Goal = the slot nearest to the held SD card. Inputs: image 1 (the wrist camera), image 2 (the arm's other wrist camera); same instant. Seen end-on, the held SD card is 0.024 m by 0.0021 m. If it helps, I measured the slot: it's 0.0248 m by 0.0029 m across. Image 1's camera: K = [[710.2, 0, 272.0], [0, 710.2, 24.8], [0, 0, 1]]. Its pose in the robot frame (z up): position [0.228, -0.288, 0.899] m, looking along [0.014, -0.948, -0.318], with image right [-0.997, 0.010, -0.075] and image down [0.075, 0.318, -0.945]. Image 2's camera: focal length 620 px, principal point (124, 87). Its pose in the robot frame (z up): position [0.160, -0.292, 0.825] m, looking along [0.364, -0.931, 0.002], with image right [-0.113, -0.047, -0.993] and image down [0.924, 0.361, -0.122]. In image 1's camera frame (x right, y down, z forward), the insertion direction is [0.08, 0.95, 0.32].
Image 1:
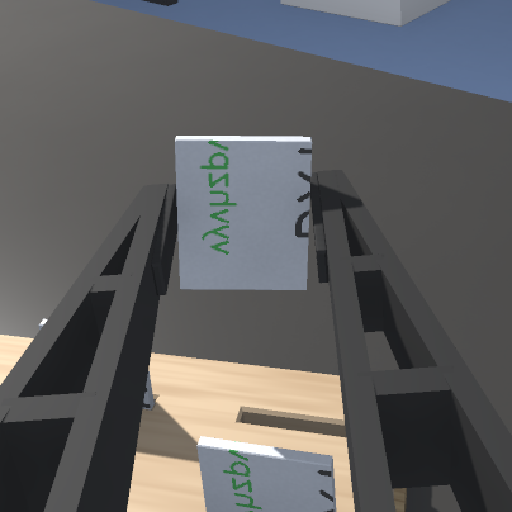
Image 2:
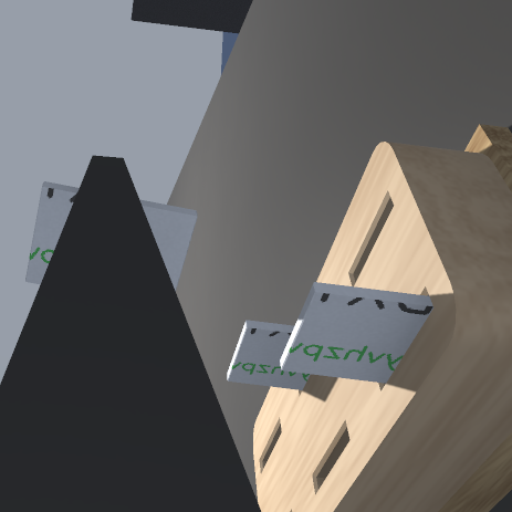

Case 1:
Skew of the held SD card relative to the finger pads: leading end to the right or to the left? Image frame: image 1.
Left
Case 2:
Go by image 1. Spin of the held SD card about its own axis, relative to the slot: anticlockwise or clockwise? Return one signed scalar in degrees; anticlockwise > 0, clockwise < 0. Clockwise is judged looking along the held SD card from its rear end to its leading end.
13.4
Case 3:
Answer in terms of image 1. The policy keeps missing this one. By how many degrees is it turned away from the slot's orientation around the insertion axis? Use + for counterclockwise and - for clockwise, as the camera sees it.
13.4°
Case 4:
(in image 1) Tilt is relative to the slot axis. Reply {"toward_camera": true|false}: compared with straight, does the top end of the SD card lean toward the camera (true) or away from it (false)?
{"toward_camera": true}
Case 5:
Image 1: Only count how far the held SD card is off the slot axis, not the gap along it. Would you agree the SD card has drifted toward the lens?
Yes
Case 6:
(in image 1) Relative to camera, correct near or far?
Far
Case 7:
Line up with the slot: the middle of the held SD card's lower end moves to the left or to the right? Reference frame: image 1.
Right
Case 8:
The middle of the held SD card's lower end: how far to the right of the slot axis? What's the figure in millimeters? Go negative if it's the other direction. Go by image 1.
-8.1
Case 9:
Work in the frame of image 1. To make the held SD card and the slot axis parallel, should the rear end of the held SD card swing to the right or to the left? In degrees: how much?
5.0° left
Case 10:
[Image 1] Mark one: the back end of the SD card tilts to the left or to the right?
right
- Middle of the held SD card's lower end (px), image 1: (243, 286)
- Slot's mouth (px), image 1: (296, 422)
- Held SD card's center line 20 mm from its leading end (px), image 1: (243, 196)
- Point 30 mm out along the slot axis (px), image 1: (287, 307)
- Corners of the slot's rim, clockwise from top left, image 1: (242, 408), (355, 424), (354, 436), (239, 420)
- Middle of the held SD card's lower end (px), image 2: (183, 260)
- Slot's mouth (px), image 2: (369, 241)
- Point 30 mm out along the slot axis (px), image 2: (228, 224)
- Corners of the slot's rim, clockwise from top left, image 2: (387, 194), (391, 205), (352, 284), (349, 273)
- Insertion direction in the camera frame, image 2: [0.99, 0.12, 0.00]
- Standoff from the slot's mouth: 38.6 mm
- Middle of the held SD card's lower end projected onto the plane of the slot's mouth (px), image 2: (365, 283)
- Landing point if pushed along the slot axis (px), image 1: (259, 439)
